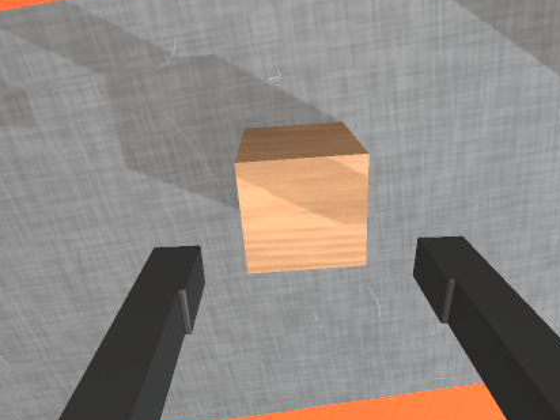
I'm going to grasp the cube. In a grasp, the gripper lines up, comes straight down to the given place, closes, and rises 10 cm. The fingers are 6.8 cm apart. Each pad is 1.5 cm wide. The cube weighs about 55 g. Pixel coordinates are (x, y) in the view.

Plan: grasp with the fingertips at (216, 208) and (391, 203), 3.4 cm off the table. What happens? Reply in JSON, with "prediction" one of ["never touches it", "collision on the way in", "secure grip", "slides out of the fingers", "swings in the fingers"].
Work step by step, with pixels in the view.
Way in: clear.
The fingers overlap it by 1.1 cm from their tips.
Width at the pads: 4.5 cm
Once gripped, the pads press on it head-on.
Weight: about 55 g
Center of mass: (299, 190), 0.1 cm horizontally from the middle of where it's gripped
The pads can hold that.
Answer: {"prediction": "secure grip"}
